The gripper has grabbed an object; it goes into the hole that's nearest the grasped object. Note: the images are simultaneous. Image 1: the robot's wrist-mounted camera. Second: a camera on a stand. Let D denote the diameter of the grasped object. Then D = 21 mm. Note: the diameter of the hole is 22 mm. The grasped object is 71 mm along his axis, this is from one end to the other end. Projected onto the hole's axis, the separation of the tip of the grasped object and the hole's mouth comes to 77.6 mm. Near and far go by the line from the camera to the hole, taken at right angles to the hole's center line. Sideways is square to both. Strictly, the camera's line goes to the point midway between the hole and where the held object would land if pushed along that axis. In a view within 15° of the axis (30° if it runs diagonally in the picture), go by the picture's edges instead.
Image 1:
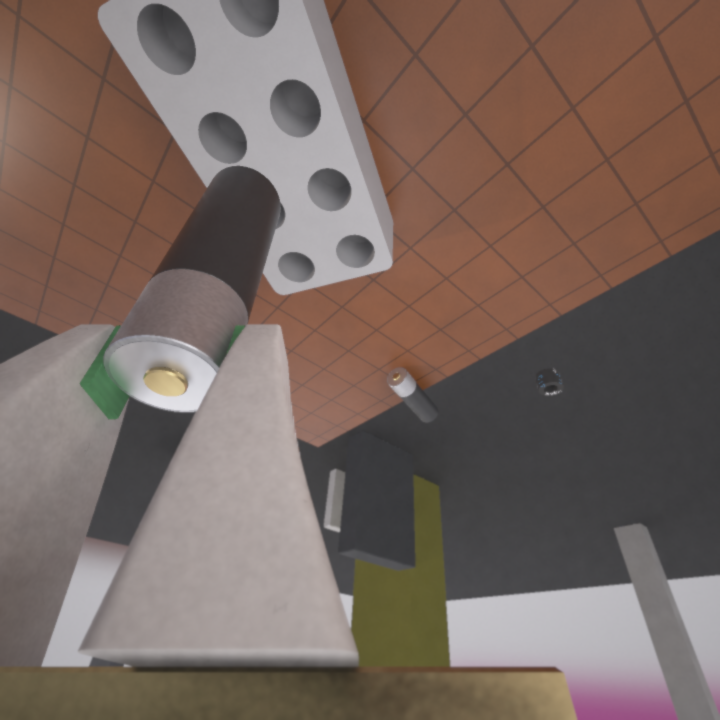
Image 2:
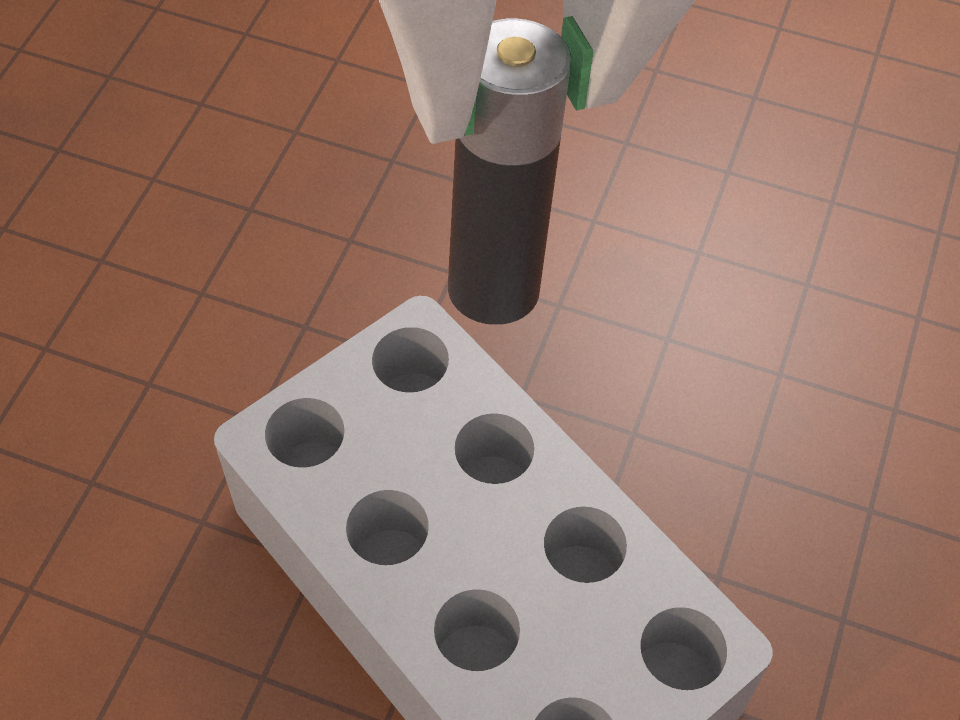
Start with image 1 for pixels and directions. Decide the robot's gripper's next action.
Swing the object's tail end 5° away from the viewer, pivoting on its tip. Shift the object 1.3 mm to the right and 1.0 mm toward the viewer. Then slide it straight in.
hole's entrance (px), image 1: (295, 109)
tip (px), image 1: (245, 201)
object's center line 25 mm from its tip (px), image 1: (226, 245)
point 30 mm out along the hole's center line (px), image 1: (281, 138)
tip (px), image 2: (493, 289)
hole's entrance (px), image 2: (494, 448)
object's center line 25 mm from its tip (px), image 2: (500, 215)
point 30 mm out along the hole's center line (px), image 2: (496, 392)
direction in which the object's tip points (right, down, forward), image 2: [-0.05, 0.59, 0.81]
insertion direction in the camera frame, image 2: [-0.01, 0.53, 0.85]
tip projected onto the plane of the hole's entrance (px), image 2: (488, 450)
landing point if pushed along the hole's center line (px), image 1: (291, 109)
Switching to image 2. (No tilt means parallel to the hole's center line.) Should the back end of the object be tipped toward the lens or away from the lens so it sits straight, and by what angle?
Toward the lens, 4°
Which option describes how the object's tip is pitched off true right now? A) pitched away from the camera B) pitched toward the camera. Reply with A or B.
B
